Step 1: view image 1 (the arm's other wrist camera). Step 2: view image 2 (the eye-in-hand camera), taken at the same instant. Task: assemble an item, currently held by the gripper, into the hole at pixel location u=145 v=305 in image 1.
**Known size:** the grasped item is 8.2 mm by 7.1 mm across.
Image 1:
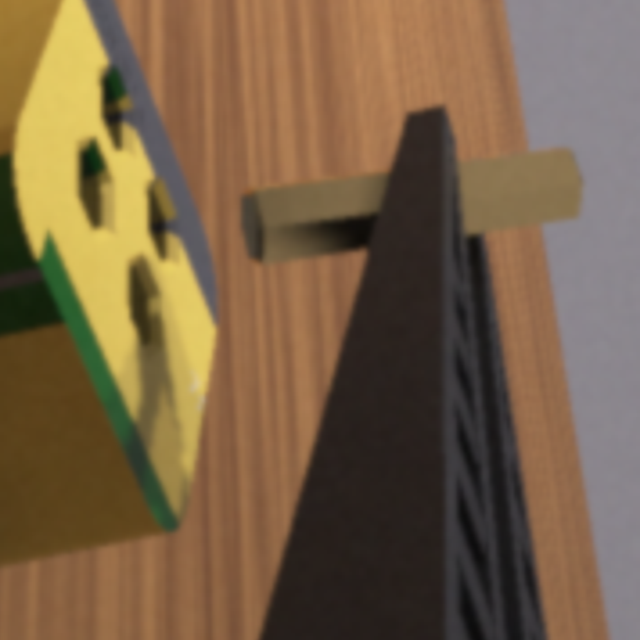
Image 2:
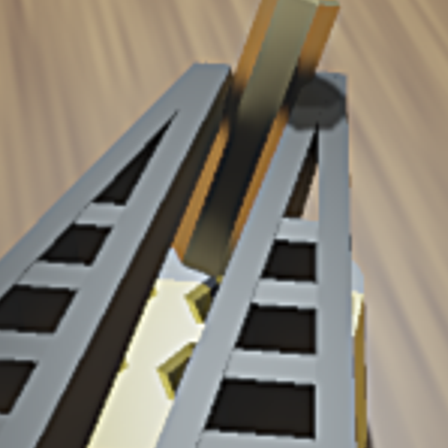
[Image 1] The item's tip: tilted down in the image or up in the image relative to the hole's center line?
up
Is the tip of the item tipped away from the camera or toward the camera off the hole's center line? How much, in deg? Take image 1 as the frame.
toward, 27 degrees
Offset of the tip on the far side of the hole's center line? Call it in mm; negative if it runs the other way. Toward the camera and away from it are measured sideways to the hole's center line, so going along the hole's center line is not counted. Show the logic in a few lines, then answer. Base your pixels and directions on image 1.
Image 1: tip at (249, 227), hole at (145, 305)
Image 2: tip at (204, 262), hole at (202, 371)
Let g be the gap along the axis, d the offset away from image 1's camera, and s the offset downward in image 1
s ≈ -5.0 mm
In image 1 it looks 10.9 mm out along the axis: 0.95 g + 0.31 d = 10.9
In image 2 it looks 1.6 mm across the axis (right is positive): 0.81 d + 0.58 s = 1.6
Solving: g = 9.7 mm, d = 5.6 mm
So: 5.6
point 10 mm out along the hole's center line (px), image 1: (248, 282)
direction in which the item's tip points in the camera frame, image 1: [-0.94, 0.07, -0.35]
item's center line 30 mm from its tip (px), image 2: (294, 20)
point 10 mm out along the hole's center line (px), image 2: (194, 304)
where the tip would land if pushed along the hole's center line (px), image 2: (211, 325)
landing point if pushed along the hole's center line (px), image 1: (153, 248)
